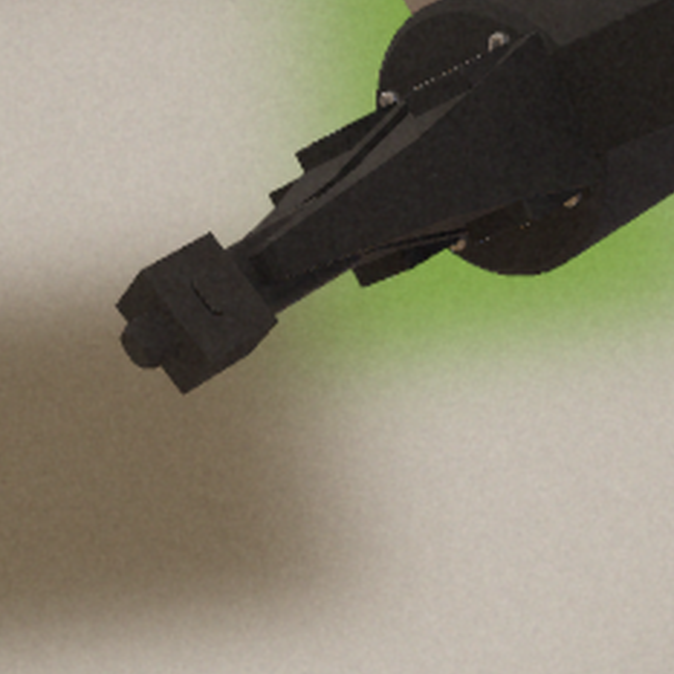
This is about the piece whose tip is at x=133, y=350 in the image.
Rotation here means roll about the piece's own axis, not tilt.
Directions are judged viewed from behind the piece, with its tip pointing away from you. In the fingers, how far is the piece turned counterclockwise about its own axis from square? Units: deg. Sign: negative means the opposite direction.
-16
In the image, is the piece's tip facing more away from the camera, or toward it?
toward
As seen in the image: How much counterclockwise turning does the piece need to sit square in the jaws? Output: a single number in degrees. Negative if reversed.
-16
